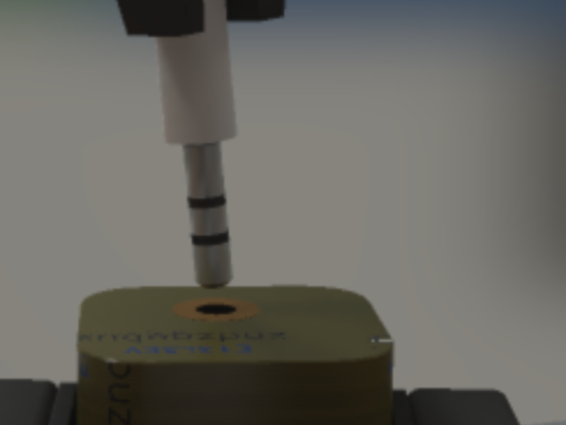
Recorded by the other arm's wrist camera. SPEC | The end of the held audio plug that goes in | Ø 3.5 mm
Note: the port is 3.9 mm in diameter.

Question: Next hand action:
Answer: Tilt the held audio plug's back end 5.8° to the right, pivoting on its tip. Then slide it straight in.
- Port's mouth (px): [216, 309]
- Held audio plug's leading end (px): [214, 285]
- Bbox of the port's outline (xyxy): [195, 304, 237, 315]
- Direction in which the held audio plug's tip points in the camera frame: [0.09, 0.98, 0.17]
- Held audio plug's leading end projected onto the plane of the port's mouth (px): [214, 309]
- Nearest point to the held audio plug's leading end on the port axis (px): [216, 285]
